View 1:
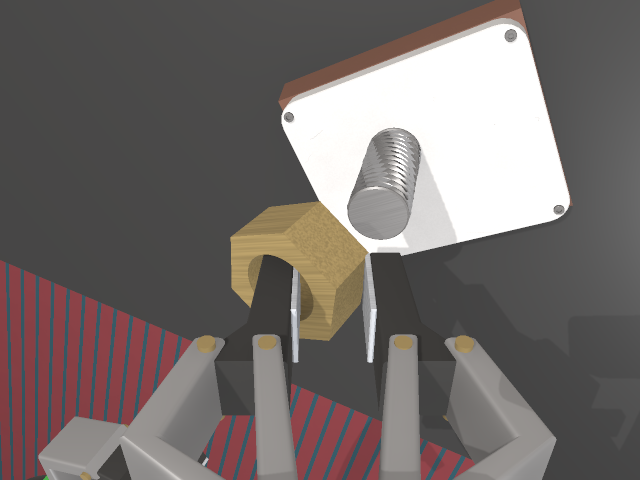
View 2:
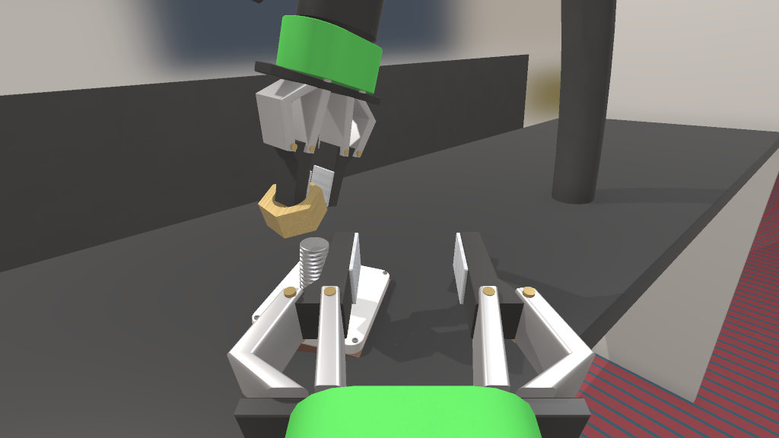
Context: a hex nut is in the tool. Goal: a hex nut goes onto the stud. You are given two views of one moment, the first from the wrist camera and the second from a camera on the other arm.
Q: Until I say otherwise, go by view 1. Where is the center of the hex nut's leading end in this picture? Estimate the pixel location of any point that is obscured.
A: (315, 254)
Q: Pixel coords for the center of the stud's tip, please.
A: (377, 214)
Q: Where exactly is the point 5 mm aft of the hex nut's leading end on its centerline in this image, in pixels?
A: (307, 262)
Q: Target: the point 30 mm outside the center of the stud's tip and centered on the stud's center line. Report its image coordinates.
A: (364, 263)
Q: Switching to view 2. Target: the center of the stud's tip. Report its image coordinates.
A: (314, 243)
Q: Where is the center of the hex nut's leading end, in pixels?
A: (297, 217)
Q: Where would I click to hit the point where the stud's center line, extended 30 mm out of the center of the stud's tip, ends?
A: (314, 209)
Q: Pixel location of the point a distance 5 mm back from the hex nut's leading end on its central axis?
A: (296, 212)
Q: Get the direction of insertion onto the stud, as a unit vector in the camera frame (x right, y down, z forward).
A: [-0.11, 0.89, 0.44]
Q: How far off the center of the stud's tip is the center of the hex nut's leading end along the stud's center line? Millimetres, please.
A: 28.4 mm
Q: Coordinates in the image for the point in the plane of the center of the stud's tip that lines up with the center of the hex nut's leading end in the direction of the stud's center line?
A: (298, 251)
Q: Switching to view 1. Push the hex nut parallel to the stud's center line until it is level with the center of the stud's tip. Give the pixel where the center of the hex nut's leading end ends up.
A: (332, 210)
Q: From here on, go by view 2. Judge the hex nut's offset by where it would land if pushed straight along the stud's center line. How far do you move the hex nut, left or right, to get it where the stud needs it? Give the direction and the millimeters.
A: 12.5 mm right
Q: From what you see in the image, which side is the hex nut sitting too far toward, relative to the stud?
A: The left
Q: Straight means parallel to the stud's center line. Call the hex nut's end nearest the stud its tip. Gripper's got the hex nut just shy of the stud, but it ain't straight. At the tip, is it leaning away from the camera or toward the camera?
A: Away
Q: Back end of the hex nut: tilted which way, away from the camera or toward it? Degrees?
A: Toward the camera, 14°
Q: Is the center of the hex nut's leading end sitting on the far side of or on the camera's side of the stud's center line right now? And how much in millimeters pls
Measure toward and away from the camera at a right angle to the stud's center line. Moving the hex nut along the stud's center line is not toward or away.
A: 11.5 mm to the camera's side
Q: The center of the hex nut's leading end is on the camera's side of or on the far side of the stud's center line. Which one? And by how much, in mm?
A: 11.5 mm to the camera's side
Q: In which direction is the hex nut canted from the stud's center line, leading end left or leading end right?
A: Right
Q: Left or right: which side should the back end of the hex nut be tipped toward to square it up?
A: Right
